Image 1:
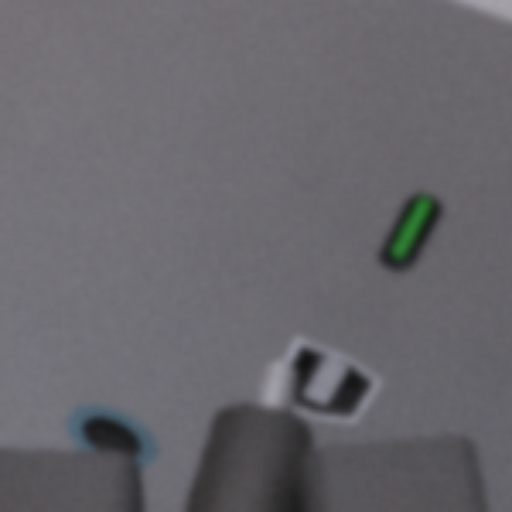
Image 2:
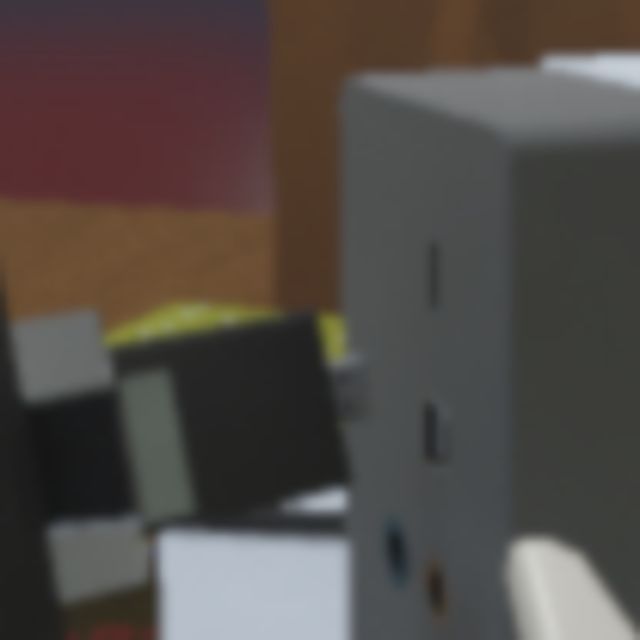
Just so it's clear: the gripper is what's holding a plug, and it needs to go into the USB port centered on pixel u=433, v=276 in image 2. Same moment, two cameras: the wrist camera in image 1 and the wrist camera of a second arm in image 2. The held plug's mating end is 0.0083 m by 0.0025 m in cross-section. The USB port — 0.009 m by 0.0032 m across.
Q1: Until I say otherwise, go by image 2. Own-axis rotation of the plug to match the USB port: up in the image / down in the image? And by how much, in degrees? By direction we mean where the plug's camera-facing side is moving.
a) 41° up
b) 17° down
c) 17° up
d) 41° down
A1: b

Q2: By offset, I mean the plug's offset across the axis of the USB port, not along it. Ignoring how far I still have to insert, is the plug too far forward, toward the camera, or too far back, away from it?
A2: It's too far back.

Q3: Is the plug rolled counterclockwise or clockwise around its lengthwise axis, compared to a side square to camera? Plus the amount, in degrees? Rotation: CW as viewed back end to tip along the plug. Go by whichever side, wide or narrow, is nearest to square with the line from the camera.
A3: Hard to tell from this view: probably between 35° clockwise and 9° counterclockwise. A closer look or another angle would help.

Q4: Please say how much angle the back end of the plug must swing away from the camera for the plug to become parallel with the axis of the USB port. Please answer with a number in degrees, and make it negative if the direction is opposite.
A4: 5

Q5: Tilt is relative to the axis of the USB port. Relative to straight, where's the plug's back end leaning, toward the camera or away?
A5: It's leaning toward the camera.
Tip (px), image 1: (279, 390)
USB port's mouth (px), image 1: (410, 234)
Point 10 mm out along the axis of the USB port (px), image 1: (388, 312)
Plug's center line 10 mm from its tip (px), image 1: (255, 482)
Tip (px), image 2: (365, 387)
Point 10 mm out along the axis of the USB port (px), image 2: (359, 281)
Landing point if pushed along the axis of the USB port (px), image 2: (423, 382)
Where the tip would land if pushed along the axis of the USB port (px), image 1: (303, 329)
